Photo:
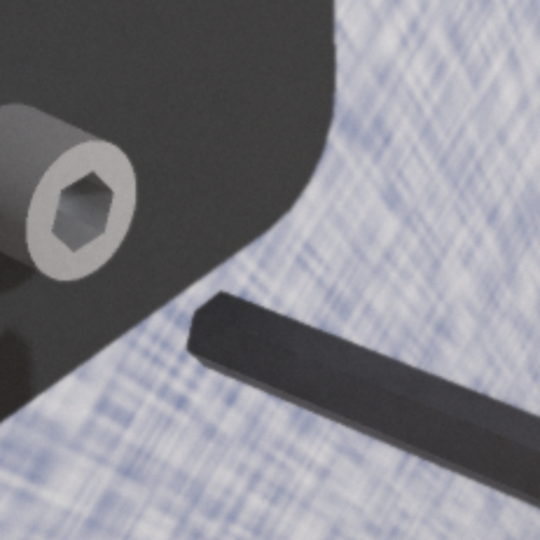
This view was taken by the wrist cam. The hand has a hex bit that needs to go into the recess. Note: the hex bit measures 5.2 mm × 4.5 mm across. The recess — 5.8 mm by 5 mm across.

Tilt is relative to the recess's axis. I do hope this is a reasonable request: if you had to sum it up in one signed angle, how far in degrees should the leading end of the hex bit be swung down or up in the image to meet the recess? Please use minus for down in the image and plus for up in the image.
+4°
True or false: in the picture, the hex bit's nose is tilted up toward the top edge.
False
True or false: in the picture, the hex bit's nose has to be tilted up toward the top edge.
True
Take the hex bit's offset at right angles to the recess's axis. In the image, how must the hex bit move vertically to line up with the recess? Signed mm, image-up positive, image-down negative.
+3.0 mm
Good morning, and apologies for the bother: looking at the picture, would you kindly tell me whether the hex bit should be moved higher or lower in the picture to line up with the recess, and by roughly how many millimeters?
Higher, by 3.0 mm
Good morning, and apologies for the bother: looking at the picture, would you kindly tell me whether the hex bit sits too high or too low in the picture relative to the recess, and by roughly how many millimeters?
Too low, by 3.0 mm
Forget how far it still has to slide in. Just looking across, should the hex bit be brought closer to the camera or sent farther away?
closer
